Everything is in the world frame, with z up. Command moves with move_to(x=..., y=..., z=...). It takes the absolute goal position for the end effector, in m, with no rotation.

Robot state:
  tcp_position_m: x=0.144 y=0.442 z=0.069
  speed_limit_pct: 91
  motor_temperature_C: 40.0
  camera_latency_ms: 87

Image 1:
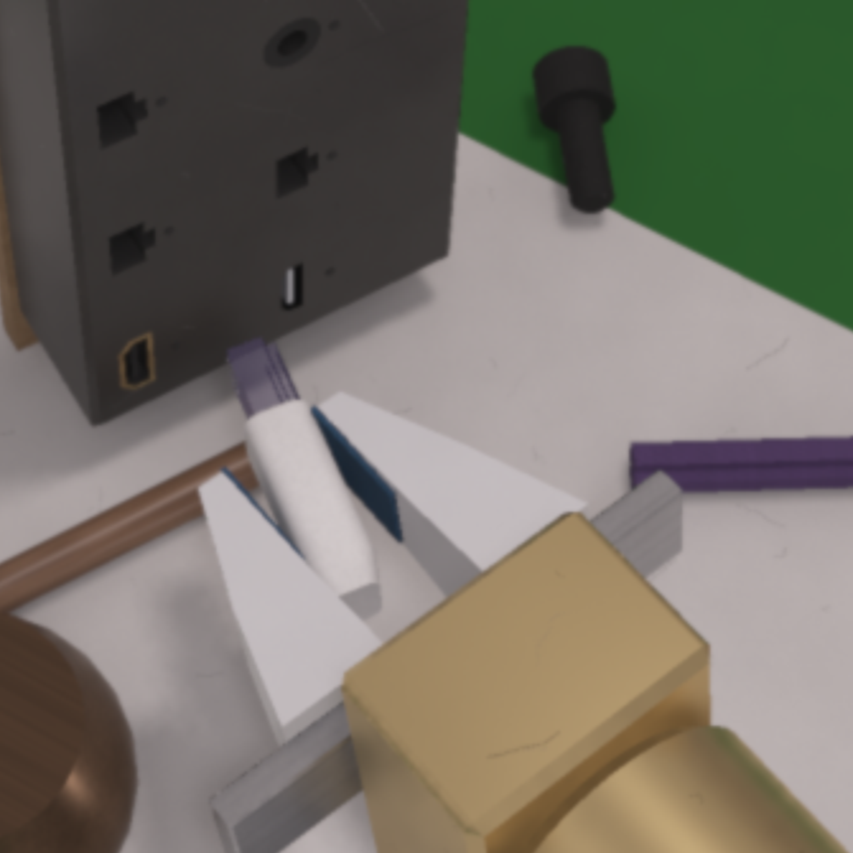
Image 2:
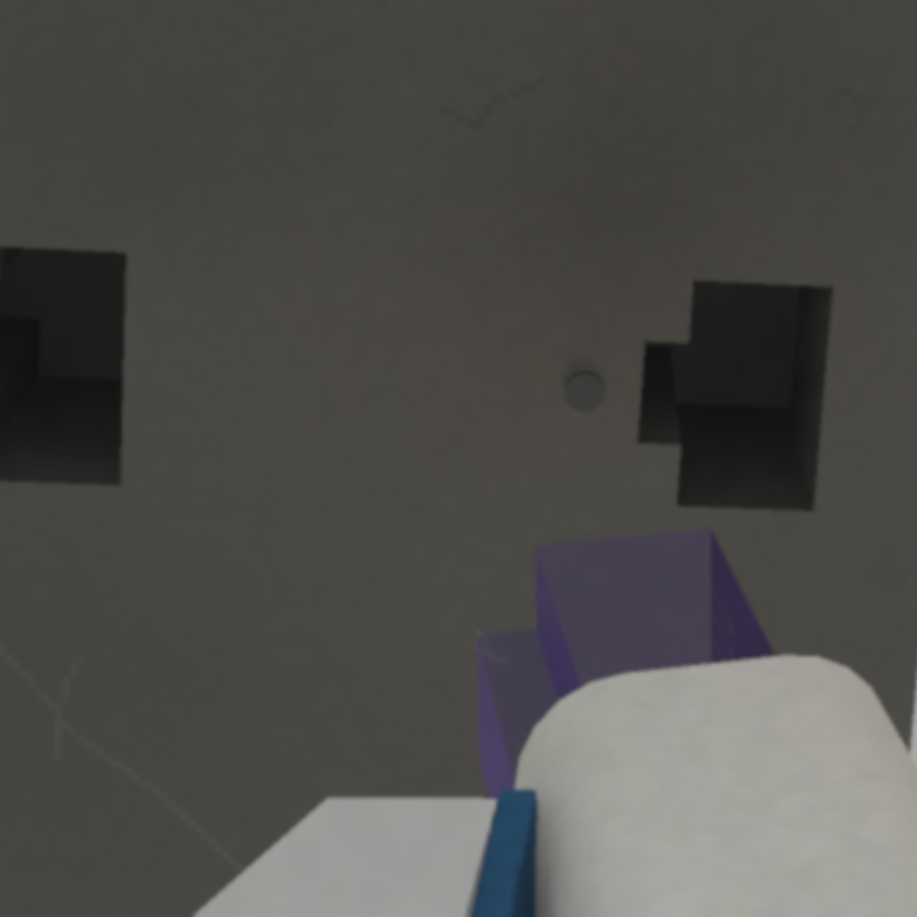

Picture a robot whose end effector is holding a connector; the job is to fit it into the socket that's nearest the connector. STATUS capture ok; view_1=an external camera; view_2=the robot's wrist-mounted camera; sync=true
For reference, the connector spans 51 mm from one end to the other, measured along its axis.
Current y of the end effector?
0.442
